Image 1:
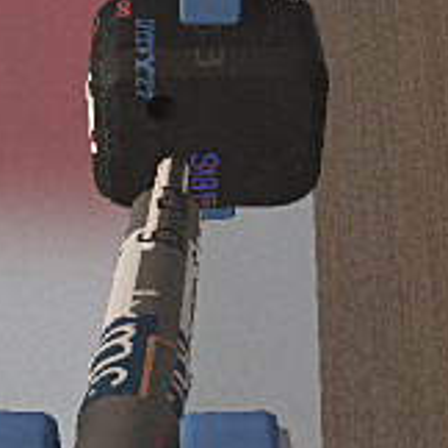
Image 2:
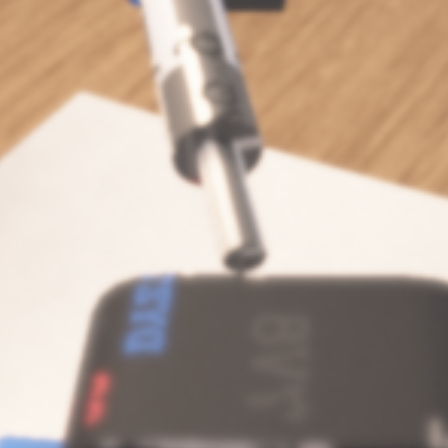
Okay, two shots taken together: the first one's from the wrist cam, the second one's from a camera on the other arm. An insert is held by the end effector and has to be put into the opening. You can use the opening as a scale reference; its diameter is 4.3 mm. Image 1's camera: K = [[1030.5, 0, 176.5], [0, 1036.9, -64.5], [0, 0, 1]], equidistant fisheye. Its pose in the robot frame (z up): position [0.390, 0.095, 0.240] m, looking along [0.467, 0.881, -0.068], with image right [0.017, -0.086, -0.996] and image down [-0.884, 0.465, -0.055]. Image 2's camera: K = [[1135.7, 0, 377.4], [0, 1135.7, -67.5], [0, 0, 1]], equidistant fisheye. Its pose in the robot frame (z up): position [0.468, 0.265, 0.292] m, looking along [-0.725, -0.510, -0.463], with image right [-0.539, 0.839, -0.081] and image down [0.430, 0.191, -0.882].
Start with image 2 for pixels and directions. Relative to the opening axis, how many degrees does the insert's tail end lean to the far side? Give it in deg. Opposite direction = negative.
-2
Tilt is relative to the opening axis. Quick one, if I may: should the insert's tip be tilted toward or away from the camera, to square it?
Toward
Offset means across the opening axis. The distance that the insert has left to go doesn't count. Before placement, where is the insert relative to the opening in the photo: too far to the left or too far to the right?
It's too far to the right.
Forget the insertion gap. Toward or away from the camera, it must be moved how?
Toward the camera
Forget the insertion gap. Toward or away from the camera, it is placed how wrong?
Too far away from the camera
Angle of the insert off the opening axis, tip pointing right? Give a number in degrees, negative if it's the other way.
16
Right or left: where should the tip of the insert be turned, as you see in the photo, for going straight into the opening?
left
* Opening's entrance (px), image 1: (162, 108)
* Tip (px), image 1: (173, 170)
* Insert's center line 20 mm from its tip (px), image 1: (160, 255)
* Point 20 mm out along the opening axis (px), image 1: (162, 218)
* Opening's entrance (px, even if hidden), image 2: (208, 342)
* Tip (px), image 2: (245, 258)
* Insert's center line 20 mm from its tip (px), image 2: (203, 96)
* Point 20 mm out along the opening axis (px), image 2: (231, 163)
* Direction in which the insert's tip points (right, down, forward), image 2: [0.28, 0.53, -0.80]
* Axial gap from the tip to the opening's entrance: 9.9 mm
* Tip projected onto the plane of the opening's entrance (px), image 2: (235, 354)
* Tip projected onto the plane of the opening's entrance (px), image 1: (173, 119)
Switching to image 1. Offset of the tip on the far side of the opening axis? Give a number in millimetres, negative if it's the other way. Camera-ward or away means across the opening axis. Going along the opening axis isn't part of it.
1.8
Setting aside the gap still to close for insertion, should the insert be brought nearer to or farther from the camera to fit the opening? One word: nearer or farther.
nearer
